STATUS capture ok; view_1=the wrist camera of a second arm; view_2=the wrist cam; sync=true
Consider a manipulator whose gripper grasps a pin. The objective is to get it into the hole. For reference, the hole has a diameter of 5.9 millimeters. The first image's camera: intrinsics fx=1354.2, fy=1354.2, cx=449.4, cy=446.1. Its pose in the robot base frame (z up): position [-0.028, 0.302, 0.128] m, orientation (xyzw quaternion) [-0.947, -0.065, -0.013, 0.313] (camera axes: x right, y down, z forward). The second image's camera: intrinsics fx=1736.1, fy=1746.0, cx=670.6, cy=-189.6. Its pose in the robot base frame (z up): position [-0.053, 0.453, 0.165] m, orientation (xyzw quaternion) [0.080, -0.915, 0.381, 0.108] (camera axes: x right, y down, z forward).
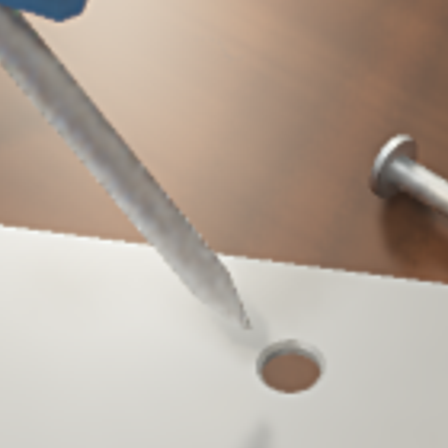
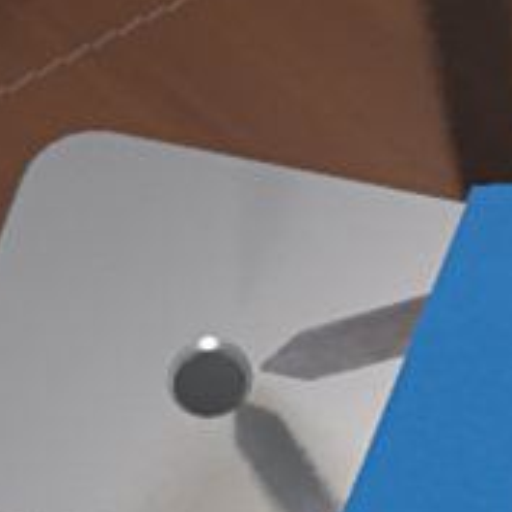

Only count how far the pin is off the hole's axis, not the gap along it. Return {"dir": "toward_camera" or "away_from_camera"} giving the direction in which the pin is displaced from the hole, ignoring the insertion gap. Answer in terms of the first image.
{"dir": "away_from_camera"}
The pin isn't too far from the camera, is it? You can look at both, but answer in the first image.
Yes, it is.
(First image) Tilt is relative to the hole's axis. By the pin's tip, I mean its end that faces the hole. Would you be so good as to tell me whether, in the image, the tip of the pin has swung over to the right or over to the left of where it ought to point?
It has swung 31° over to the right.
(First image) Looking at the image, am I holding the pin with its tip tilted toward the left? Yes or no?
No
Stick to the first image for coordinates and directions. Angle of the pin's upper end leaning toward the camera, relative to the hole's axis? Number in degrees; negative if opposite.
-17
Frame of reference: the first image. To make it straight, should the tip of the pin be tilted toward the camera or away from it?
The tip should be tilted 17° away from the camera.
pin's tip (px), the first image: (248, 329)
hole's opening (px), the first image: (291, 366)
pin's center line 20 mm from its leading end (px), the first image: (117, 168)
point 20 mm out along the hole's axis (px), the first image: (284, 218)
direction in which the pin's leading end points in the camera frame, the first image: [0.49, 0.65, 0.58]
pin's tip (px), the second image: (262, 367)
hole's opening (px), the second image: (210, 378)
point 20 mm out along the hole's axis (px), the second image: (230, 255)
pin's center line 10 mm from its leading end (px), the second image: (340, 346)
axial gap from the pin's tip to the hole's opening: 4 mm
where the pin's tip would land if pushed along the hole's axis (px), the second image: (257, 391)
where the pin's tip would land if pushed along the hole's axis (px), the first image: (251, 357)
